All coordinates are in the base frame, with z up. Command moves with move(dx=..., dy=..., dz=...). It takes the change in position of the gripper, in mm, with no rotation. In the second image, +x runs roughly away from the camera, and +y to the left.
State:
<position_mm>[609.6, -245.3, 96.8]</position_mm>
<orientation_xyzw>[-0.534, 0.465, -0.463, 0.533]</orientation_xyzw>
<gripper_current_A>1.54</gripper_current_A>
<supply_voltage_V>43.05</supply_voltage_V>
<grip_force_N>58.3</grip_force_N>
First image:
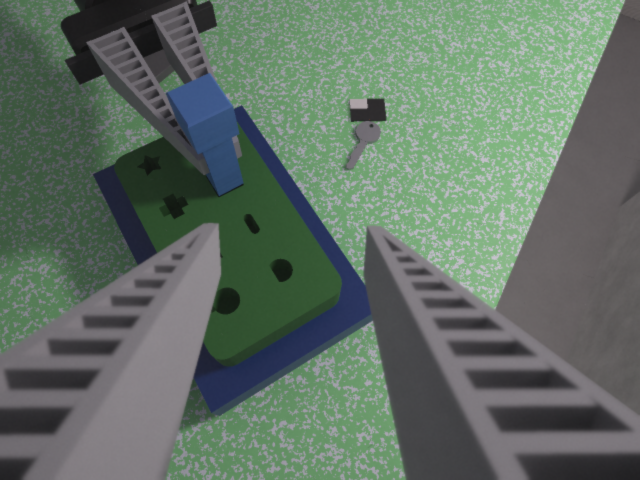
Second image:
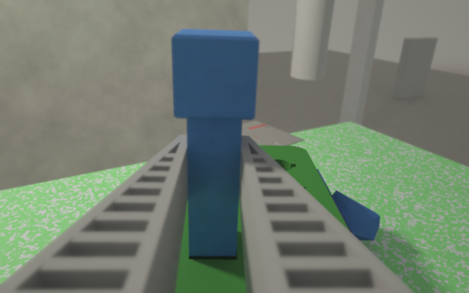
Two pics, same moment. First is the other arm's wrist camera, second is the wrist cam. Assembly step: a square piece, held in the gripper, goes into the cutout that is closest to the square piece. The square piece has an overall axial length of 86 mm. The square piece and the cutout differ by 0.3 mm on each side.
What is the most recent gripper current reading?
1.54 A
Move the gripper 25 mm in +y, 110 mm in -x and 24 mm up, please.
move(dx=-110.0, dy=25.0, dz=24.0)
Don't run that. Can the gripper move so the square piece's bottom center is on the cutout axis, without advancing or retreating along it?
move(dx=0.0, dy=-0.3, dz=0.0)
